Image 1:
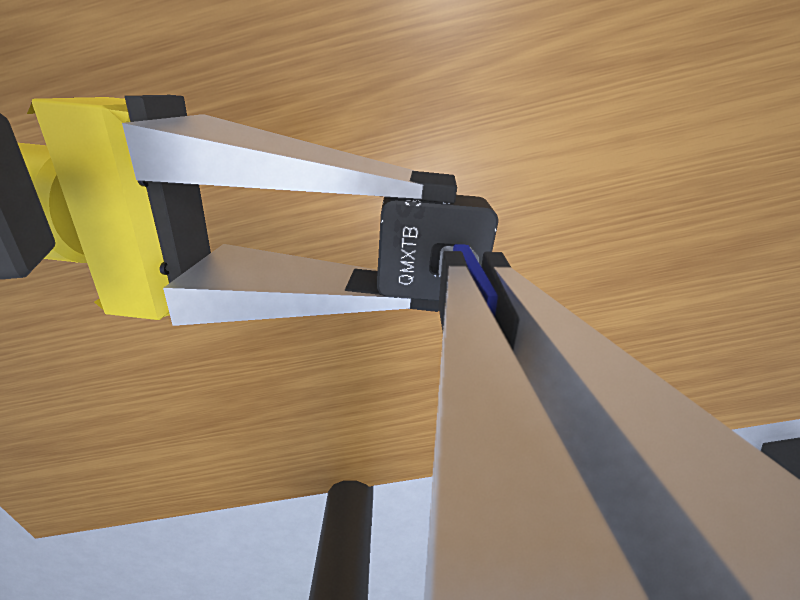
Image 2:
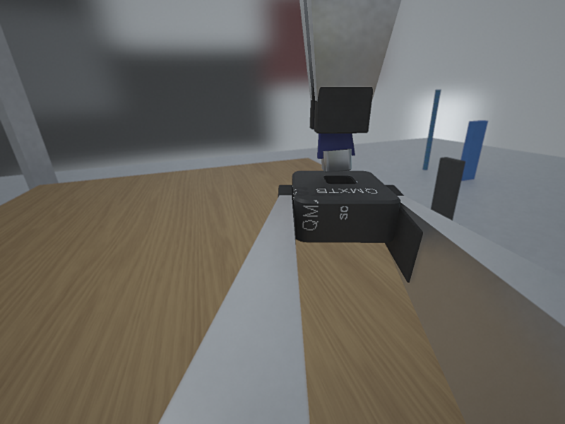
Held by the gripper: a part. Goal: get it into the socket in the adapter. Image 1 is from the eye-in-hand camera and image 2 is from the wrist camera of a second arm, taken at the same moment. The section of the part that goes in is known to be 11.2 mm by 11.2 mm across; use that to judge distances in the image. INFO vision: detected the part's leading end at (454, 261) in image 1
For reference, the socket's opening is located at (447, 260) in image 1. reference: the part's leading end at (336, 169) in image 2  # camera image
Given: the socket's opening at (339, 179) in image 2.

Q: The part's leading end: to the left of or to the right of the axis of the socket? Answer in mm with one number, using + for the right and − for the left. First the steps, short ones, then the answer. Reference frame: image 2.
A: Tip at (336, 169), socket at (339, 179)
Gap along the axis ≈ 3.8 mm
Pushed straight in, it lands at (335, 178)
Its miss has a component of 4.1 px to the left
Scale that way ≈ 2.4 px/mm
Offset = 4.1 / 2.4 = 1.7 mm
=> -1.7
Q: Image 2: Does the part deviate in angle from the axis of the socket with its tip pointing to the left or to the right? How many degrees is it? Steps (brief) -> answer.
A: Tip at (336, 169)
10 mm back along its center line: (335, 145)
If it were straight, that would be at (338, 145)
The difference has a component of 2.8 px to the left
At about 2.48 px/mm, that's 2.8 / 2.48 = 1.1 mm
Its back end leans asin(1.1 / 10) = 6° that way, so its tip points to the right
=> 6° right
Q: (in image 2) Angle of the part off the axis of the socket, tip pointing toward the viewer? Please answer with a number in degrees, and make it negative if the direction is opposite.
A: 5
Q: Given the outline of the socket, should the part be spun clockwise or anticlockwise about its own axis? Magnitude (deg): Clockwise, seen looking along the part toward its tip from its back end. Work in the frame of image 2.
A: 1° clockwise
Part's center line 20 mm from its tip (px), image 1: (471, 282)
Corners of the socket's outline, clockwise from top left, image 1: (433, 243), (466, 246), (460, 275), (429, 273)
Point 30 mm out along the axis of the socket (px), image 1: (458, 302)
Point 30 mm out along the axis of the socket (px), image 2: (346, 103)
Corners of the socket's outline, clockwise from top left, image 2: (324, 175), (350, 175), (356, 183), (328, 183)
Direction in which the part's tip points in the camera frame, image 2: [0.09, 0.96, 0.28]
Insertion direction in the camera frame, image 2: [0.00, 0.92, 0.38]
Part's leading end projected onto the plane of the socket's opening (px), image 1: (453, 257)
